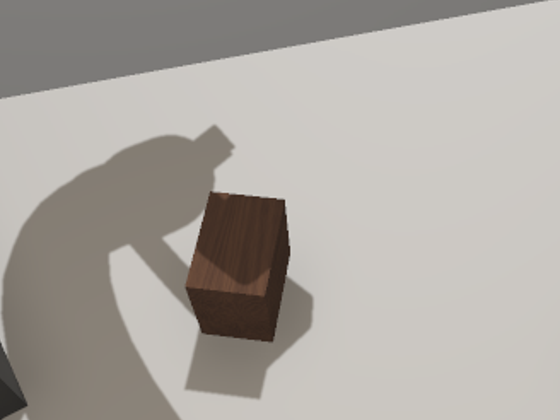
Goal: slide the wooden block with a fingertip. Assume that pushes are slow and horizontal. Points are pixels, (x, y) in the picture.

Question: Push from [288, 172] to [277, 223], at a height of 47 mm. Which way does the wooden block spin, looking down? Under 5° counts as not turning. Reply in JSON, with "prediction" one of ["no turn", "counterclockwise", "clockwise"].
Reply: {"prediction": "clockwise"}

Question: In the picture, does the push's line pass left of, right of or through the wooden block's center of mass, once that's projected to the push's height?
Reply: Right of it

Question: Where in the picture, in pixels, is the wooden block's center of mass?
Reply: [242, 268]

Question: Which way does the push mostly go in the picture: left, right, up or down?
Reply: down
